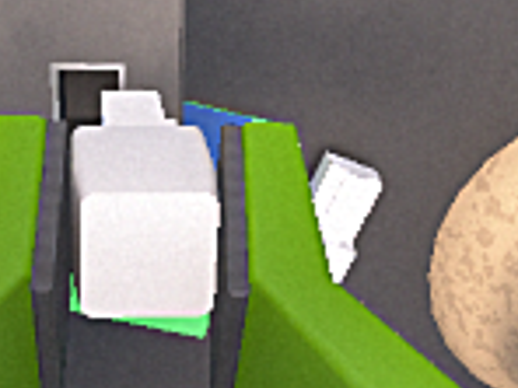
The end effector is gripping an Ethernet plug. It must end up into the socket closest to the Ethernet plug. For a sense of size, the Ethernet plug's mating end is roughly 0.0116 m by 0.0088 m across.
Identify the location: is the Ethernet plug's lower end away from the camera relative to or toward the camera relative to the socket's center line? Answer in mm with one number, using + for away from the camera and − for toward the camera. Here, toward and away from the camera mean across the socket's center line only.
1.2

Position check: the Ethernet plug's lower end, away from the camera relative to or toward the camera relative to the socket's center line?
Away

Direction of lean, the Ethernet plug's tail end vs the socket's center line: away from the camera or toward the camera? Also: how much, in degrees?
Toward, 3°

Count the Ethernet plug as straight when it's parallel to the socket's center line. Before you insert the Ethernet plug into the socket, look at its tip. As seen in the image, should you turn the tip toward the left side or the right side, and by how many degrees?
The right side, 3 degrees

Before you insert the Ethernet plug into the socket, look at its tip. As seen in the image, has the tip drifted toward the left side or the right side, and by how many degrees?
The left side, 3 degrees

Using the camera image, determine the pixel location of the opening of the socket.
(88, 117)

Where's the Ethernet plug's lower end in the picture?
(128, 137)

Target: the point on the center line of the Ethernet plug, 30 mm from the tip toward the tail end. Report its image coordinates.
(146, 245)

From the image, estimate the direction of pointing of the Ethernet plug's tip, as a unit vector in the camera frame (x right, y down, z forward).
[-0.09, -0.38, 0.92]

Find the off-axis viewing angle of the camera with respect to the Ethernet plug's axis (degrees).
20°

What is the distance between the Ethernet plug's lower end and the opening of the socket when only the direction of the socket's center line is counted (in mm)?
2.8 mm

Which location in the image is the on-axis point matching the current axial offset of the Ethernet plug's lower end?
(88, 126)

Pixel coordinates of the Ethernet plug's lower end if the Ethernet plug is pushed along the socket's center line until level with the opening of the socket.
(128, 128)

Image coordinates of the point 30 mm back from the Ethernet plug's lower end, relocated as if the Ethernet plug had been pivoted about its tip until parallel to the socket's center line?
(129, 260)
